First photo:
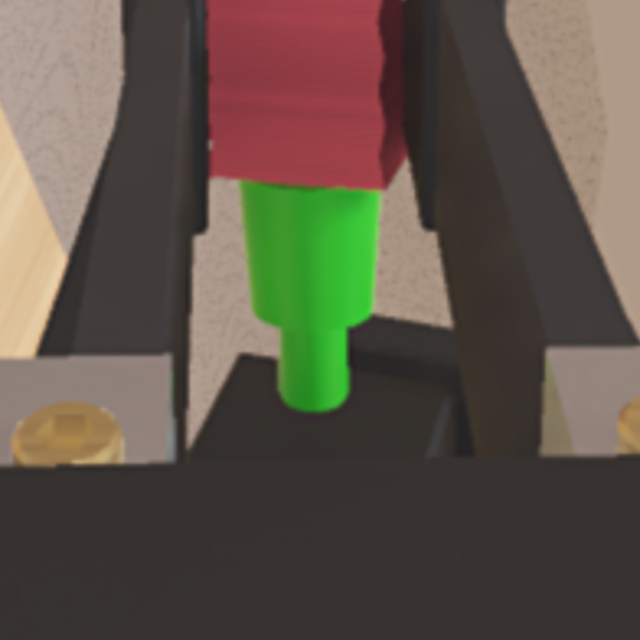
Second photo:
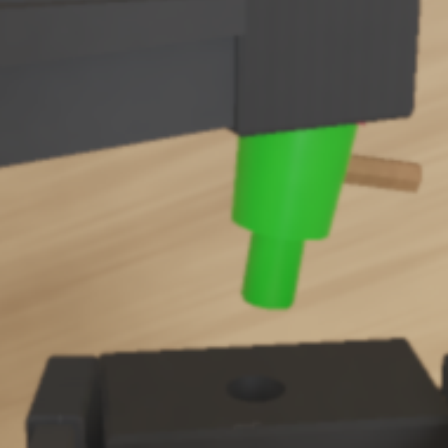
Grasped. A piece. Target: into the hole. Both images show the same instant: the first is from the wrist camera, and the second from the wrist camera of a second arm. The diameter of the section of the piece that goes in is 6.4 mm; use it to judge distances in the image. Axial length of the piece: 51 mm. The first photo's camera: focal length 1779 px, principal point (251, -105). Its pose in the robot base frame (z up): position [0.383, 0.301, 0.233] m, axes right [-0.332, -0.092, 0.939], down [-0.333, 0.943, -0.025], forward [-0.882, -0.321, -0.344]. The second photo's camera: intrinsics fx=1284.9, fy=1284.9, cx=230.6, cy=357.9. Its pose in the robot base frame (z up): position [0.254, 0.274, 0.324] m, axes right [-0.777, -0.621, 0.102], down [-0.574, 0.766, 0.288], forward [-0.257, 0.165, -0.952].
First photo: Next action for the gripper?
Swing the piece's back end 9.9° closer to the camera, pivoting on its leading end. Move the piece 0.7 mm left and 1.0 mm closer to the camera. Then guide it straight in.
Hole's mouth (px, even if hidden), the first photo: (306, 501)
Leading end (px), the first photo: (313, 397)
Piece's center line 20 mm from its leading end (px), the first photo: (310, 196)
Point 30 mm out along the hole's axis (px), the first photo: (305, 232)
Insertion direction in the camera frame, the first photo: [0.01, 0.94, 0.35]
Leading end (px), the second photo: (266, 302)
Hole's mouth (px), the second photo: (255, 388)
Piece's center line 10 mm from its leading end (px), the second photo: (281, 219)
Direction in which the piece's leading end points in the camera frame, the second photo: [-0.16, 0.93, 0.33]
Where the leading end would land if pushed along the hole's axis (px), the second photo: (265, 389)
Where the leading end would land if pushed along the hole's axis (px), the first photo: (313, 494)
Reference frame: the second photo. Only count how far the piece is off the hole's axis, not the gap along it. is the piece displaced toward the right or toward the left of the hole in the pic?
toward the right
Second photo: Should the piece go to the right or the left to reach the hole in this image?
The left
